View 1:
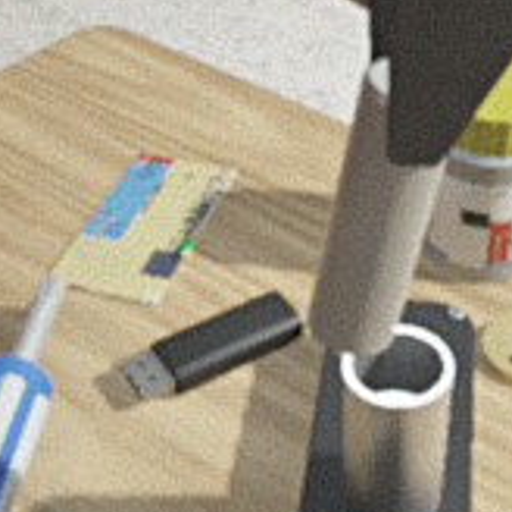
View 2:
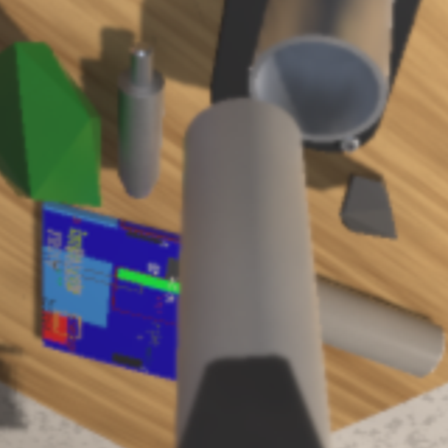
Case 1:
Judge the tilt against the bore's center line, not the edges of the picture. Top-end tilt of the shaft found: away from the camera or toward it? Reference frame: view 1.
The top end is tilted 2° away from the camera.
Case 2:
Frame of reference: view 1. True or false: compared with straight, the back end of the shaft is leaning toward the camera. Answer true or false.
false
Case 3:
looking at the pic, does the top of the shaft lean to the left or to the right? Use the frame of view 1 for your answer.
right
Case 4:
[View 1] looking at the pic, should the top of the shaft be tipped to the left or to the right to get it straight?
left
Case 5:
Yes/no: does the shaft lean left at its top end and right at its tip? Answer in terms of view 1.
no
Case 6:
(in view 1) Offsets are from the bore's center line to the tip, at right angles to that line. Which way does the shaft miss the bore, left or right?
left
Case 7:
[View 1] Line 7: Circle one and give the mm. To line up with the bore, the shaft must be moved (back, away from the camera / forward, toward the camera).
Back, away from the camera, 1.9 mm
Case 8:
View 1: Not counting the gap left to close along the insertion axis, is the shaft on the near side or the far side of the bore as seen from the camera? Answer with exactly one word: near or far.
near
